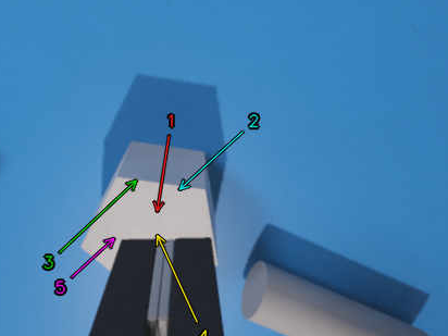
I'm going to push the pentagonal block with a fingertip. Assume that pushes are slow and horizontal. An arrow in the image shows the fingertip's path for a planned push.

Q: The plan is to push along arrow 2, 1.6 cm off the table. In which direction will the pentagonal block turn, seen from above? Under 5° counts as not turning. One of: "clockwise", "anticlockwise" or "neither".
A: neither
